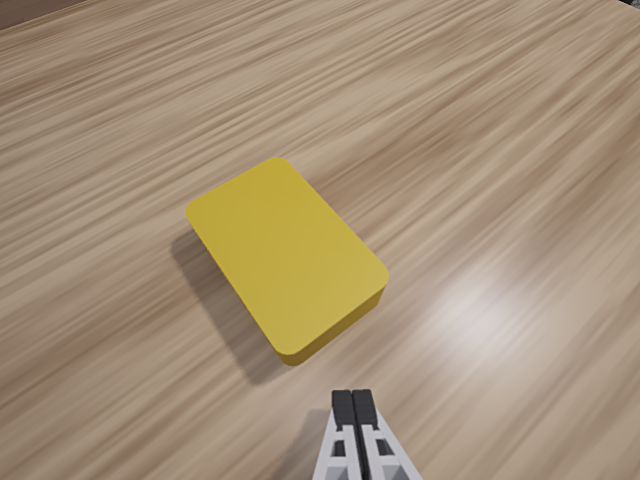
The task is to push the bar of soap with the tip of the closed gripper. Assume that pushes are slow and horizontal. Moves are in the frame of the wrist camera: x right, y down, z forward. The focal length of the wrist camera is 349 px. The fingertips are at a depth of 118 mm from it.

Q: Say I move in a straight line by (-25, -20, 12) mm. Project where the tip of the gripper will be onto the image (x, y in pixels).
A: (282, 335)

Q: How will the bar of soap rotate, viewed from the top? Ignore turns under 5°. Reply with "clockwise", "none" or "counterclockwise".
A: clockwise
